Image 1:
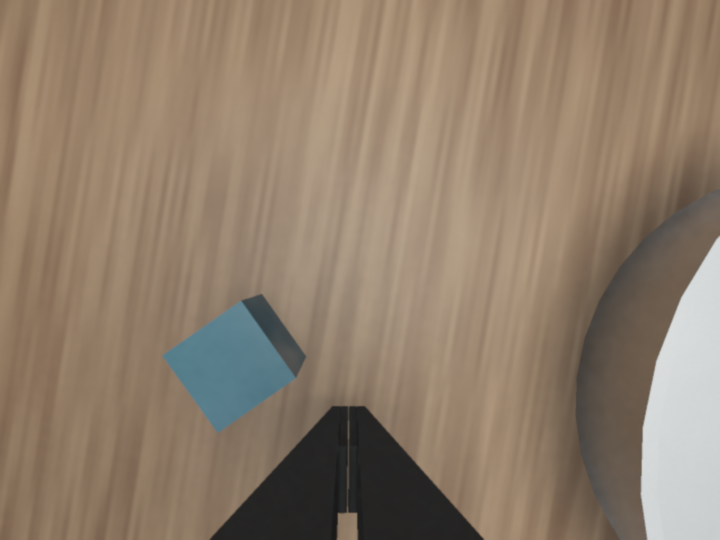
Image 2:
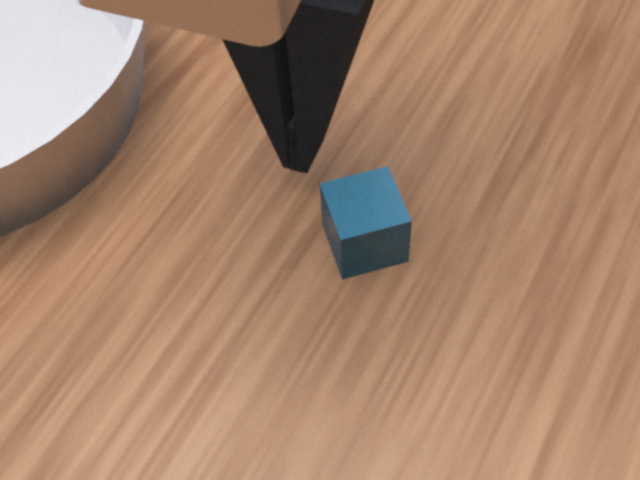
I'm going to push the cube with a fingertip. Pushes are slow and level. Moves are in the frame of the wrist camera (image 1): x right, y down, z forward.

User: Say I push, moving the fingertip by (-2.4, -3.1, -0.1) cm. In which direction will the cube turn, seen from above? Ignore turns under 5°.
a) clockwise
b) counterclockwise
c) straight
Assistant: b

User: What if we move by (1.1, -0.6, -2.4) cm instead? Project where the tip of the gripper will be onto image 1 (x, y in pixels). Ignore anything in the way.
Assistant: (392, 449)

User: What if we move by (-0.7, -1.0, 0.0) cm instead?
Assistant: (324, 398)

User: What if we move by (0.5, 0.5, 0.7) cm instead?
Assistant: (366, 438)

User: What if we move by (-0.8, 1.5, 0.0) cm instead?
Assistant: (321, 485)
